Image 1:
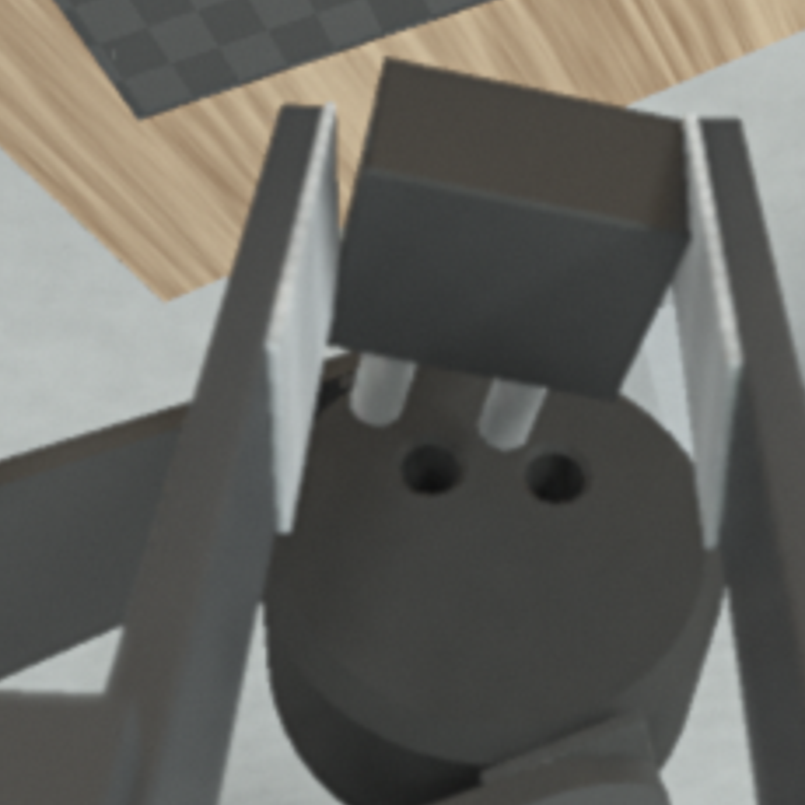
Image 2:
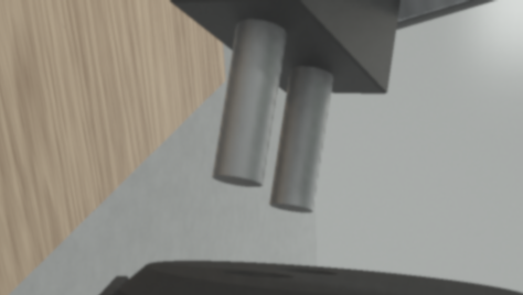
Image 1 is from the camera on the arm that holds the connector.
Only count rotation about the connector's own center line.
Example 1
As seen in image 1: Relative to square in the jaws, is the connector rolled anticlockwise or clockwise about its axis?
Clockwise
